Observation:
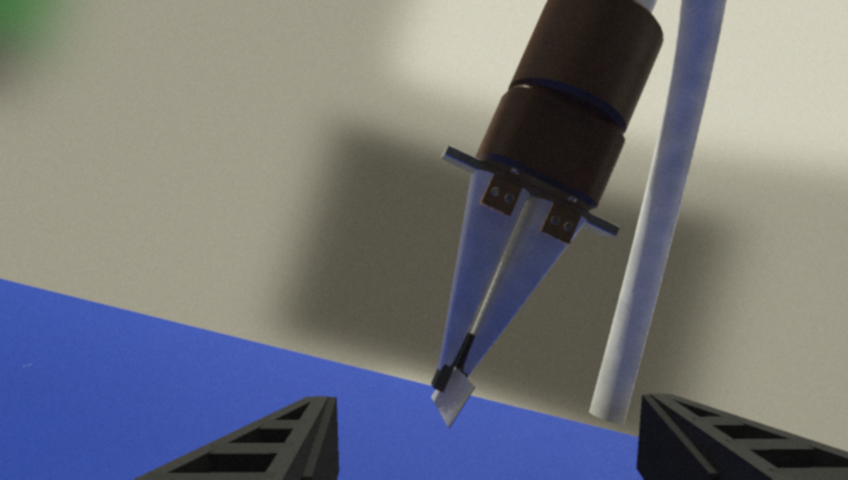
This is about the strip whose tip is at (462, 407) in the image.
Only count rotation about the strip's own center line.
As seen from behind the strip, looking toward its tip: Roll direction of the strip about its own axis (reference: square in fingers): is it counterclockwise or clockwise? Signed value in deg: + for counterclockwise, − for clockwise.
+9
